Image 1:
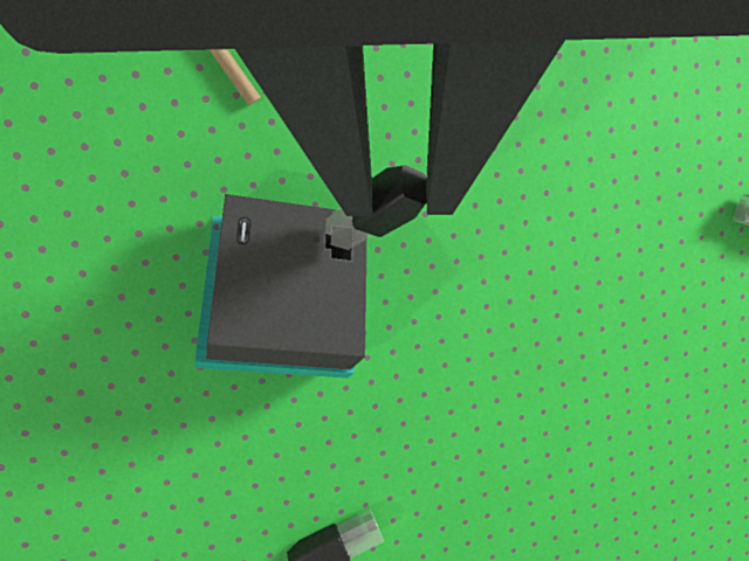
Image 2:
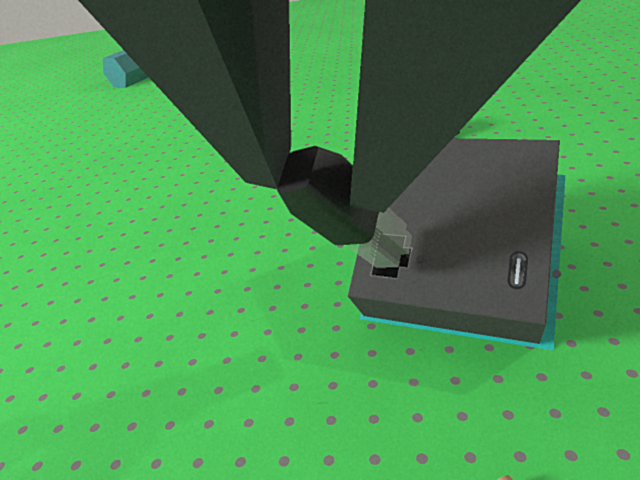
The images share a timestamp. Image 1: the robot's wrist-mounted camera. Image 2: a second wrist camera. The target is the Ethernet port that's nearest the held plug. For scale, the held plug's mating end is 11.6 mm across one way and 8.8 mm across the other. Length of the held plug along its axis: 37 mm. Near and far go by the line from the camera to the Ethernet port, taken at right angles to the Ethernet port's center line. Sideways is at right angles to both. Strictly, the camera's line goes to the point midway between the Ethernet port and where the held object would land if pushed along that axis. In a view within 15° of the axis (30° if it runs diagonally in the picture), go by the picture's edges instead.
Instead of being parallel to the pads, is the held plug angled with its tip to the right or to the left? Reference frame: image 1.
left
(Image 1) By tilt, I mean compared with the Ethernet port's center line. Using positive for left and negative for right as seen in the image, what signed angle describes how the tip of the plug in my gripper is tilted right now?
19.5°
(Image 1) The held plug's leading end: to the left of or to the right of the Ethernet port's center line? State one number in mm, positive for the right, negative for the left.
-2.5
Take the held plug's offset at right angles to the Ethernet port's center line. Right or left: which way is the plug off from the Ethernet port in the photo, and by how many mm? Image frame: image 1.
Left, 2.5 mm
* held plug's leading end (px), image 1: (339, 231)
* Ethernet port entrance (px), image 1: (341, 243)
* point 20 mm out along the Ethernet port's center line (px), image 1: (356, 216)
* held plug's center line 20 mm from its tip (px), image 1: (377, 207)
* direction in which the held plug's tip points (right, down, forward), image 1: [-0.60, 0.28, 0.75]
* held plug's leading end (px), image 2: (391, 246)
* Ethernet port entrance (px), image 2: (388, 255)
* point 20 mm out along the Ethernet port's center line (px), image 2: (372, 222)
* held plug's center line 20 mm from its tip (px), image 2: (345, 208)
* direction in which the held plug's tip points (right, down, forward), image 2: [0.61, 0.43, 0.66]
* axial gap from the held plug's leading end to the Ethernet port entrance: 7.9 mm
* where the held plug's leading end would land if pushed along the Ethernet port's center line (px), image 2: (397, 258)
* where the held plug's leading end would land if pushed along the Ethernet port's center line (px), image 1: (334, 241)
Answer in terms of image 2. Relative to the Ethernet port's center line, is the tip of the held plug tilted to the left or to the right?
right
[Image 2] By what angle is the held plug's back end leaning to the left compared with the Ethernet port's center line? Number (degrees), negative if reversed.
+17.2
